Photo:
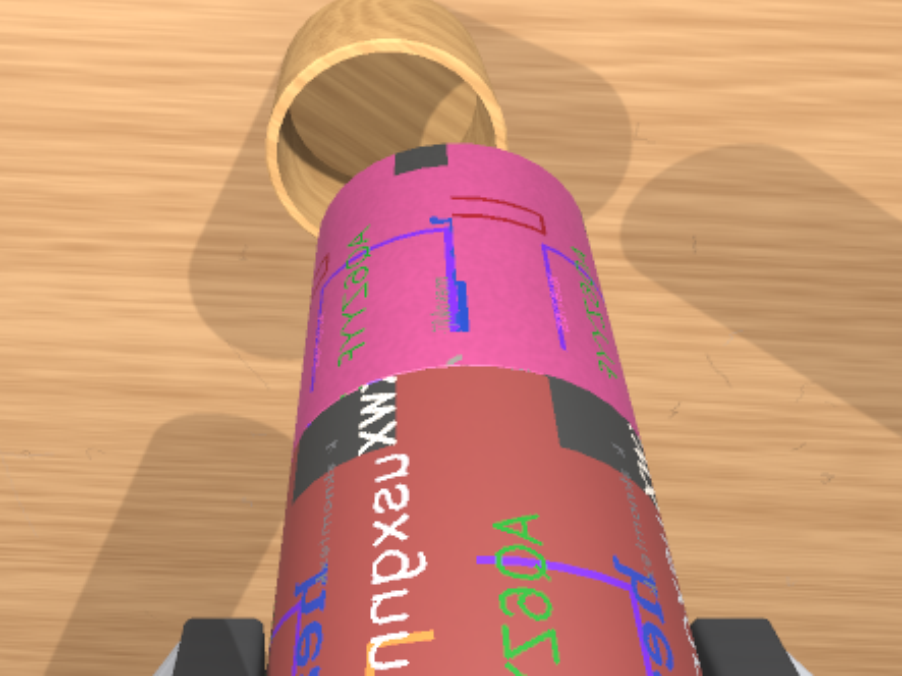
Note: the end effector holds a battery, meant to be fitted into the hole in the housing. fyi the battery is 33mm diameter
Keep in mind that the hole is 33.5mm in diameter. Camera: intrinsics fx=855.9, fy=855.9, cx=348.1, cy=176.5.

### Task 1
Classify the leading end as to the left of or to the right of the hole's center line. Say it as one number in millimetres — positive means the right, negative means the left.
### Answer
7
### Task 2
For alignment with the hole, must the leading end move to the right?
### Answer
No
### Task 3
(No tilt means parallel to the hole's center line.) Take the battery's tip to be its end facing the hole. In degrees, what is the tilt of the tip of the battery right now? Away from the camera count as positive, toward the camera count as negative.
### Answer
-9°
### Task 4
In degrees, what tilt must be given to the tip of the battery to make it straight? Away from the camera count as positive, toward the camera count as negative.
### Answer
+9°
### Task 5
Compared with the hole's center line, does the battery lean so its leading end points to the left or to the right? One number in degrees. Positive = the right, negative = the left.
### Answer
4
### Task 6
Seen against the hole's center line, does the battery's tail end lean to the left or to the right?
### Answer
Left
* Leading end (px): x=450, y=250
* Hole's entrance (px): x=386, y=156
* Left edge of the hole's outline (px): x=278, y=169
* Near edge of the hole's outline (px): x=372, y=52
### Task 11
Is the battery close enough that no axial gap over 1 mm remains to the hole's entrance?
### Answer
No
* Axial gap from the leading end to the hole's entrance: 27 mm
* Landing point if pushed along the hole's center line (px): x=433, y=155
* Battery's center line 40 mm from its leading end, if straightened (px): x=496, y=509
